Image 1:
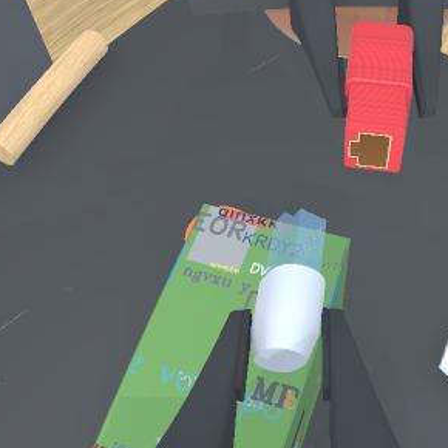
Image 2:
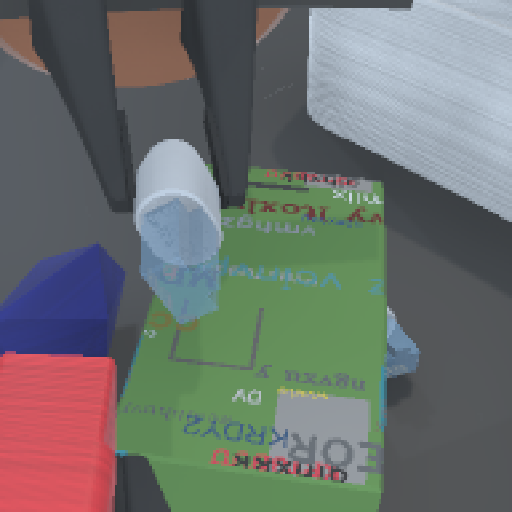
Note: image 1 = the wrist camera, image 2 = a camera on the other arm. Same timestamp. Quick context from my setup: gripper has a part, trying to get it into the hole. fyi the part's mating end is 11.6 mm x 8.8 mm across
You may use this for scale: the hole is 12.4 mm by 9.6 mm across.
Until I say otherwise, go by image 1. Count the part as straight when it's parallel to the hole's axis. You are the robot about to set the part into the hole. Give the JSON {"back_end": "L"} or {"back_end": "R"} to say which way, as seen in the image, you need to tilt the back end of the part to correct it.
{"back_end": "L"}

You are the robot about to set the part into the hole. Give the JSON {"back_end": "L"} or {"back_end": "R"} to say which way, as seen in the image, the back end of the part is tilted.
{"back_end": "R"}

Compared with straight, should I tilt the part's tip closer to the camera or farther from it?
Closer to the camera.

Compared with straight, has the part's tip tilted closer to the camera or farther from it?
Farther from the camera.

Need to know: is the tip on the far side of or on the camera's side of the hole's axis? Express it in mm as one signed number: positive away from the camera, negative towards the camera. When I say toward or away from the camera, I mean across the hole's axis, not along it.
0.2

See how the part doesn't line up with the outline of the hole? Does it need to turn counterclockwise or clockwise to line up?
counterclockwise
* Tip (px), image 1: (300, 226)
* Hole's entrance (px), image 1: (373, 151)
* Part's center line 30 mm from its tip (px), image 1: (282, 345)
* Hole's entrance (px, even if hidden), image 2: (59, 401)
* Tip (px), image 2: (179, 293)
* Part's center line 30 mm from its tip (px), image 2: (177, 178)
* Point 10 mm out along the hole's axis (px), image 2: (69, 354)
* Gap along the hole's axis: 24.7 mm
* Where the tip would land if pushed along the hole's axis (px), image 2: (173, 403)
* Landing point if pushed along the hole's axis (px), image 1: (315, 143)

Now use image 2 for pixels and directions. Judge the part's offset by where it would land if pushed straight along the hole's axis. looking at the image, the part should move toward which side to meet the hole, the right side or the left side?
the left side

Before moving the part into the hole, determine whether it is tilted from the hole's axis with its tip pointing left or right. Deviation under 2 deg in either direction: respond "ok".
Right

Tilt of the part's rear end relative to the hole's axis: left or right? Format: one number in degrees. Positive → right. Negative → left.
-3
